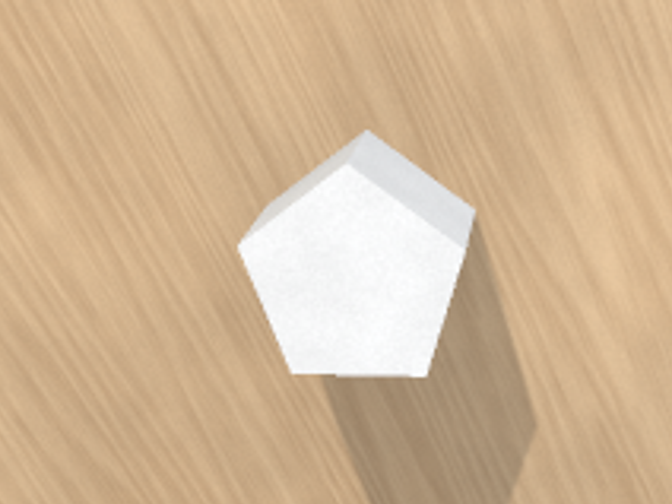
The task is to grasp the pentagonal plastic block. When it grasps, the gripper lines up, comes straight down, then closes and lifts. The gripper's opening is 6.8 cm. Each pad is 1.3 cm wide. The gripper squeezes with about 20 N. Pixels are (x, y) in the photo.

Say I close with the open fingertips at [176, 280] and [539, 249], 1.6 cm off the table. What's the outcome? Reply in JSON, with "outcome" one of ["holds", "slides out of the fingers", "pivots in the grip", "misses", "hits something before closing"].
{"outcome": "holds"}
